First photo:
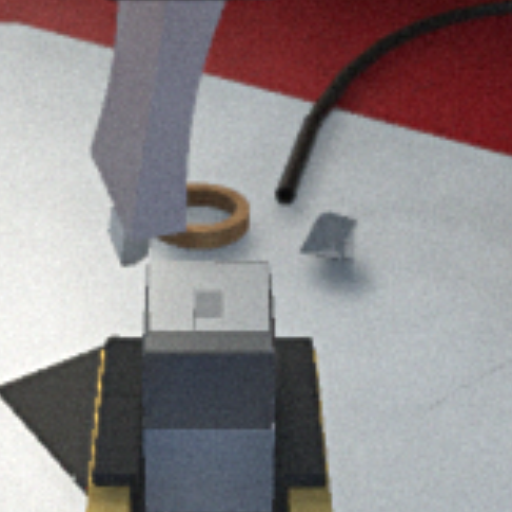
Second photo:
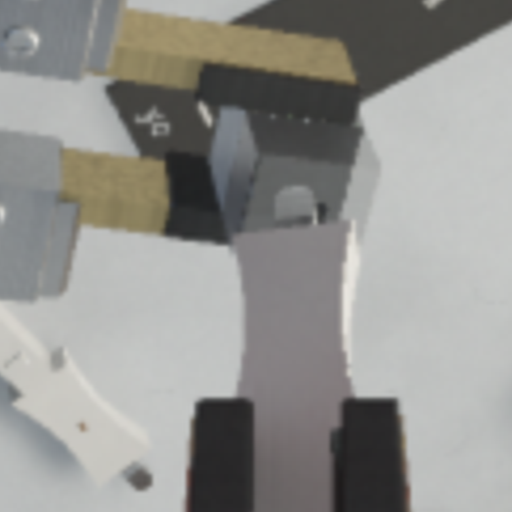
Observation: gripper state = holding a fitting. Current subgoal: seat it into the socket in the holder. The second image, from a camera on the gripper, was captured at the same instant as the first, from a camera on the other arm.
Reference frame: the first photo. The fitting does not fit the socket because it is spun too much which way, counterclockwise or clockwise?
counterclockwise
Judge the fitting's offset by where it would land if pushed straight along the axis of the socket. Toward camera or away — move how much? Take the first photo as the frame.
5.0 mm away from the camera.
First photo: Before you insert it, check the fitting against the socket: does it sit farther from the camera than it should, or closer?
Closer
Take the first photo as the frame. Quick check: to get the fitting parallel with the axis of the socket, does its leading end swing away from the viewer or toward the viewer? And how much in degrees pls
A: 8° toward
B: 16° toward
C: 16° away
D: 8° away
A
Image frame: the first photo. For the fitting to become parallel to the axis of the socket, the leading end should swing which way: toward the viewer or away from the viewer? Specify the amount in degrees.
8° toward
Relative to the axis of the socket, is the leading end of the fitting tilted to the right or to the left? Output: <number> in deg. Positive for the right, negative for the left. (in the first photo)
-8
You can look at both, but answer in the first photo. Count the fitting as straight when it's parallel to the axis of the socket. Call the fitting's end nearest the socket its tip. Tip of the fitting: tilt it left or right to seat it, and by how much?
Right by 8°
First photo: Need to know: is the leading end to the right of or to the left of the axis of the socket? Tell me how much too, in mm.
9.1 mm left
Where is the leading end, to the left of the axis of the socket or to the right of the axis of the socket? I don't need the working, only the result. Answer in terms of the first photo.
left
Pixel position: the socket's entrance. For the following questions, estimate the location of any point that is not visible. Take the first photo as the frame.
(209, 303)
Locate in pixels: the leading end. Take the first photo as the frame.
(125, 258)
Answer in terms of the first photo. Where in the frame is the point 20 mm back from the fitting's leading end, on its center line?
(147, 113)
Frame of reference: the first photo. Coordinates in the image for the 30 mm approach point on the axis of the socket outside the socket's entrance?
(208, 73)
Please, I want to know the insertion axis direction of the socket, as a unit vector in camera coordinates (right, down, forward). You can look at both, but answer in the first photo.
[0.01, 0.90, 0.44]
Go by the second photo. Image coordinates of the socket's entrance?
(307, 214)
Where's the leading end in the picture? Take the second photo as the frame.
(295, 191)
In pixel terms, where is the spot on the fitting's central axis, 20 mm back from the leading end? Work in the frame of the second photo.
(296, 311)
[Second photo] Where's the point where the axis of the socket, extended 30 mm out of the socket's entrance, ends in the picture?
(355, 364)
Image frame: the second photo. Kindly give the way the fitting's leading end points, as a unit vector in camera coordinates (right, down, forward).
[-0.01, -0.49, 0.87]
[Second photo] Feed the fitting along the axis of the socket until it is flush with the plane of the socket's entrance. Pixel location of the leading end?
(281, 146)
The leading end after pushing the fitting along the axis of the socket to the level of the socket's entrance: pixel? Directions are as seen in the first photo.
(128, 336)
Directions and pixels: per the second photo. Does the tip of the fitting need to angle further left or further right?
Further left
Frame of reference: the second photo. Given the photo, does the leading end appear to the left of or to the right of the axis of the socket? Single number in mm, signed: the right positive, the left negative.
-0.5
